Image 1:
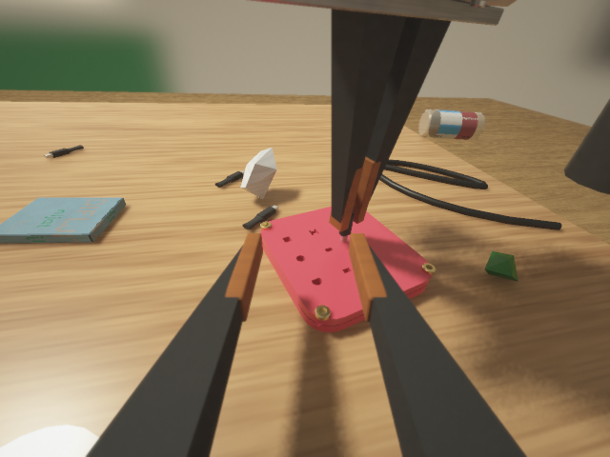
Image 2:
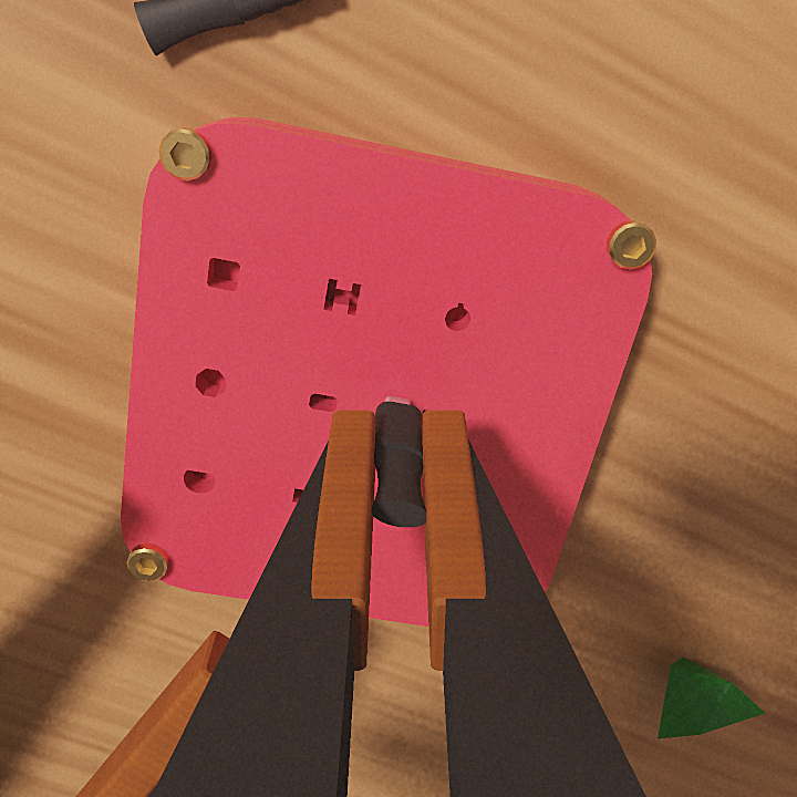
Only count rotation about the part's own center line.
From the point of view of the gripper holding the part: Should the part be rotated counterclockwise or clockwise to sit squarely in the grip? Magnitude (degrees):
12° counterclockwise

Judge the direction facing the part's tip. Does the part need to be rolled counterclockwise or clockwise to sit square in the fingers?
Clockwise
